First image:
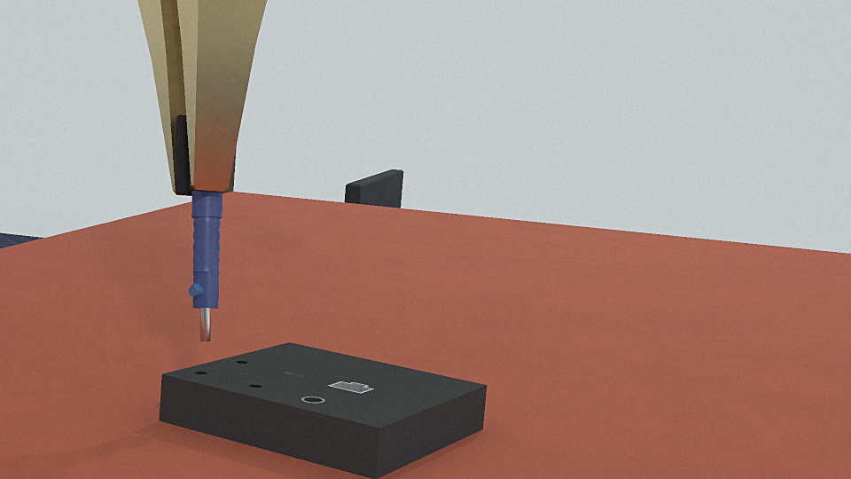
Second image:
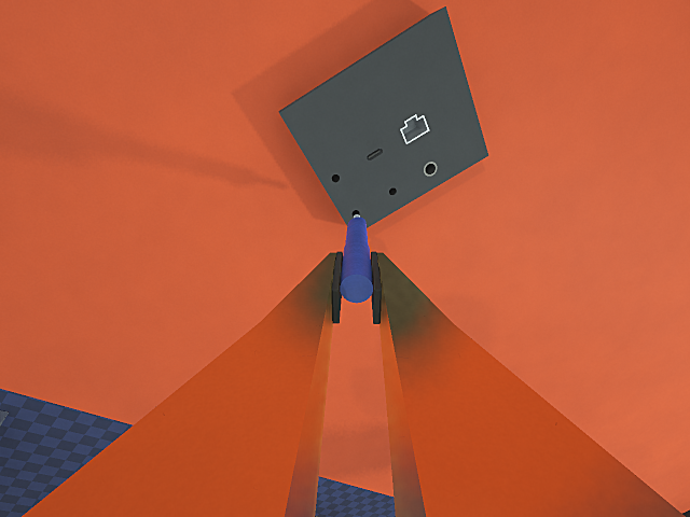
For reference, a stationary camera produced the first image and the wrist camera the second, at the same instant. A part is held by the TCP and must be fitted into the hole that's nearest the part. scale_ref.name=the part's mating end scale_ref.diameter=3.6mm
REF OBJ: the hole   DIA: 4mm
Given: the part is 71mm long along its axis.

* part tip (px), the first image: (205, 341)
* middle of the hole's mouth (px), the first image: (200, 372)
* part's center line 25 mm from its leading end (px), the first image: (206, 267)
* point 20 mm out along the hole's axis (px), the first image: (204, 314)
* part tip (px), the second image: (356, 217)
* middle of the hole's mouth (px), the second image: (355, 213)
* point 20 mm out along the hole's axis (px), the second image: (365, 227)
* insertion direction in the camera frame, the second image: [-0.19, -0.45, 0.87]
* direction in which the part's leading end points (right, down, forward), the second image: [0.04, -0.43, 0.90]
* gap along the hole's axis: 0.0103 m
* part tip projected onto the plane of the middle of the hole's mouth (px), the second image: (352, 211)
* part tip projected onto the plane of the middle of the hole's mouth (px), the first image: (203, 371)
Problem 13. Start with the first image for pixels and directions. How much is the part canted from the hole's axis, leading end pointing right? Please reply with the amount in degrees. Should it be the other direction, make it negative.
3
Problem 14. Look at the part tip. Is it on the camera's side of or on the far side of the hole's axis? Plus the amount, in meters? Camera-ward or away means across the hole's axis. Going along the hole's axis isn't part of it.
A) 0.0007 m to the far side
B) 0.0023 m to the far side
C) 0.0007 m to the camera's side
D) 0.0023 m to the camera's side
B
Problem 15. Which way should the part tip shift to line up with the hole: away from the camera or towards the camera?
towards
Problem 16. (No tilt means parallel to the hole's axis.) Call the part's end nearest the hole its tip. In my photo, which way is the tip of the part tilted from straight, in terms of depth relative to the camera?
Toward the camera
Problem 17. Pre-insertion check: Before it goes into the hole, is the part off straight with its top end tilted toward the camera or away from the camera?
Its top end is tilted 13° away from the camera.
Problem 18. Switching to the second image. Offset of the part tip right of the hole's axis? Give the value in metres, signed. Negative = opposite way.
-0.0019
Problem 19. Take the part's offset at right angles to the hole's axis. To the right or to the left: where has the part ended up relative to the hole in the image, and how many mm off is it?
To the left, 1.9 mm
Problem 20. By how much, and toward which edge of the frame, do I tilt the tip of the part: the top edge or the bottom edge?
2° toward the top edge
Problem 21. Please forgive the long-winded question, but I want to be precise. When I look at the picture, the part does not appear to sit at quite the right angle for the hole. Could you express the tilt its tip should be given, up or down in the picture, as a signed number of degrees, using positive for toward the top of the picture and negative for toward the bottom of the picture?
+2°
